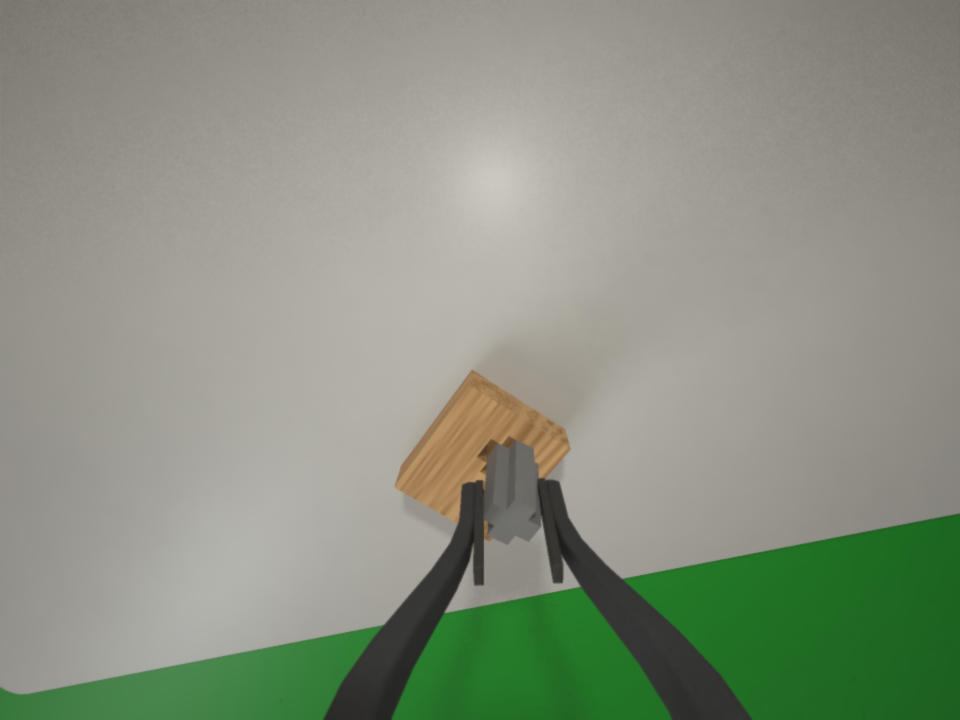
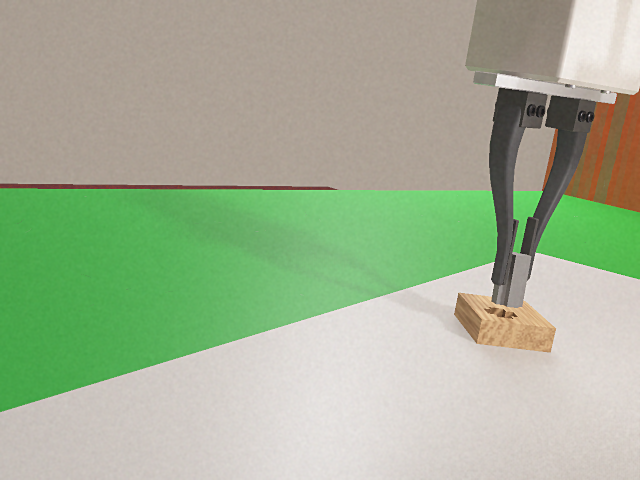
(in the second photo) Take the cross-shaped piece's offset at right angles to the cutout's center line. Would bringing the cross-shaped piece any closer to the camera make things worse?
Yes
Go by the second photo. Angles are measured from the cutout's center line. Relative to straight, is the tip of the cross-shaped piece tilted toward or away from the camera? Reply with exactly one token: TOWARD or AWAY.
TOWARD
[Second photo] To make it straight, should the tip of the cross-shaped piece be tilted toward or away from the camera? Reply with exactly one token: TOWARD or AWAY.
AWAY
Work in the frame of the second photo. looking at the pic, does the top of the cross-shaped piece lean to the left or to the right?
left
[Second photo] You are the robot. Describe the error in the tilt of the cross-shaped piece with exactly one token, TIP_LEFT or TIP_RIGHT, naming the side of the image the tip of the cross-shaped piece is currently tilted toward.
TIP_RIGHT
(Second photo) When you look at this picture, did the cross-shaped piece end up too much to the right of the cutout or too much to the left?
right
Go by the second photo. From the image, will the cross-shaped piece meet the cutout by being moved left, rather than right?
Yes
